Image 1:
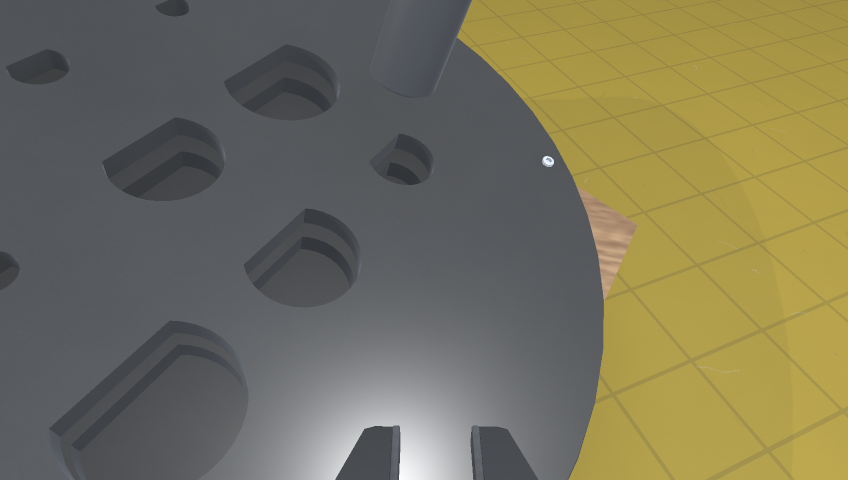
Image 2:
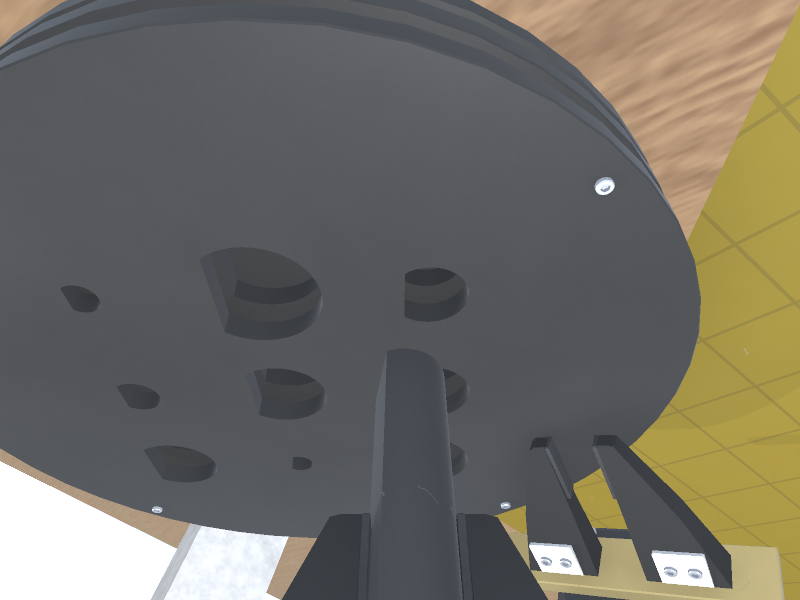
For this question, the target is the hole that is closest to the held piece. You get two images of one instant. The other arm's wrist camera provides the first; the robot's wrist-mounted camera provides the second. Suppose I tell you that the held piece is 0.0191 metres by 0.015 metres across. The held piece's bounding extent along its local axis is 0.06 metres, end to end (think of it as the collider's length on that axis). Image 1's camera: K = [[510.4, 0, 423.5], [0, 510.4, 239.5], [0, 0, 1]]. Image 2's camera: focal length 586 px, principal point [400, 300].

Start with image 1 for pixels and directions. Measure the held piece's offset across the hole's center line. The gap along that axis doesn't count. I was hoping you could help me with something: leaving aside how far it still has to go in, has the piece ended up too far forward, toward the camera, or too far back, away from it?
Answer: back

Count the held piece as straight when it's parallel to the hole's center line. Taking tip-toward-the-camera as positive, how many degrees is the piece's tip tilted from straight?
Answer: 11.0 degrees

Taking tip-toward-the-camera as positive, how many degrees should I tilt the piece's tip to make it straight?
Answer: -11.0 degrees

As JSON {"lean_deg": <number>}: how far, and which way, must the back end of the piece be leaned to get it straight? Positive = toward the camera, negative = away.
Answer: {"lean_deg": 11.0}

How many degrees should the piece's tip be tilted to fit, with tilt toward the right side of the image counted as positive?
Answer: 3.4°

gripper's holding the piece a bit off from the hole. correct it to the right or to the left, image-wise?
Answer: to the right

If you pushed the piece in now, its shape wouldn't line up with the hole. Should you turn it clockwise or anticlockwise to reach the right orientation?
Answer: Turn it anticlockwise.

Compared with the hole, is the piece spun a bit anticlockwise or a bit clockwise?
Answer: clockwise

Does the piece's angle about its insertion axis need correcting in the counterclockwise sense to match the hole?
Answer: Yes.
